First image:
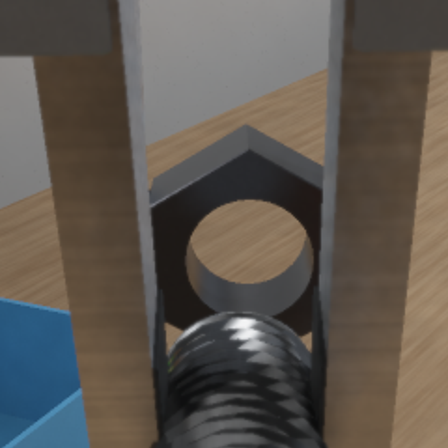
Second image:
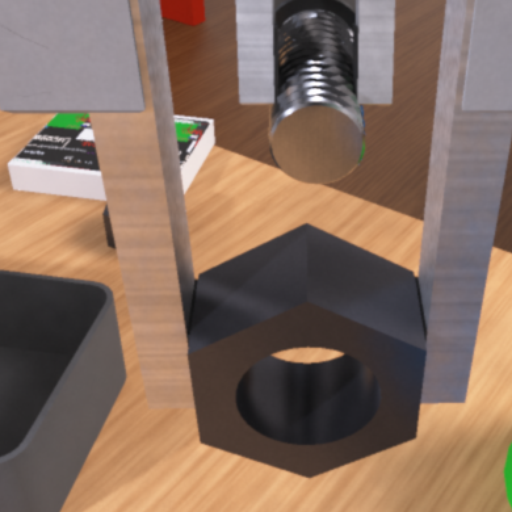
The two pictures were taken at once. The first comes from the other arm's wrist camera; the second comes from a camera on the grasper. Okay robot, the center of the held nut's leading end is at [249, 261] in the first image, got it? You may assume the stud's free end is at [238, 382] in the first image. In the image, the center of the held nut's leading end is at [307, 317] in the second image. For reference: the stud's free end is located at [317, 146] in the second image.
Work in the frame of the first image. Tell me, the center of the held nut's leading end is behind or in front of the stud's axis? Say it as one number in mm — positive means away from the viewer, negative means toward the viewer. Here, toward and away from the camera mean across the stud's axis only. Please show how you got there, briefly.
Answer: The first image: leading end at [249, 261], stud at [238, 382]
The second image: leading end at [307, 317], stud at [317, 146]
Let g be the gap along the axis, d the offset away from the first image's camera, and s the offset to the right in the first image
s ≈ 2.5 mm
In the first image it looks 23.4 mm out along the axis: 0.41 g - 0.91 d + 0.02 s = 23.4
In the second image it looks 31.7 mm out along the axis: 0.53 g + 0.85 d - 0.03 s = 31.7
Solving: g = 58.7 mm, d = 0.8 mm
=> +0.8
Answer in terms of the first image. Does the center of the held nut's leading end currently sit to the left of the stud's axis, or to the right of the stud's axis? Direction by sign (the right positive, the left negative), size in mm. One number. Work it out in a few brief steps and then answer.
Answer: Leading end at [249, 261], stud at [238, 382]
Gap along the axis ≈ 58.2 mm
Pushed straight on, it lands at [256, 387]
Its miss has a component of 17.0 px to the right
Scale that way ≈ 6.8 px/mm
Offset = 17.0 / 6.8 = 2.5 mm
=> +2.5
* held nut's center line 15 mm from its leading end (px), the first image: [248, 236]
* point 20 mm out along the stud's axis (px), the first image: [238, 331]
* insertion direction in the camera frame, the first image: [0.04, 0.36, -0.93]
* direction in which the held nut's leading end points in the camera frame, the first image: [0.04, 0.38, -0.92]
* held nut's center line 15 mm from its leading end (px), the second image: [308, 375]
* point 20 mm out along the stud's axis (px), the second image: [318, 194]
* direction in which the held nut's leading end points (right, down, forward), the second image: [-0.05, -0.65, 0.75]
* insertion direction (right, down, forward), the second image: [-0.04, -0.67, 0.74]
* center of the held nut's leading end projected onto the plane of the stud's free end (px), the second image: [306, 148]
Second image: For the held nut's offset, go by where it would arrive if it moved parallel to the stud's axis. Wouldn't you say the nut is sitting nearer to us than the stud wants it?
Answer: No
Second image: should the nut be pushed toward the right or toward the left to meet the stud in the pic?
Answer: toward the right
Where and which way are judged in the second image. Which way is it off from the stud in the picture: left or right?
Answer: Left
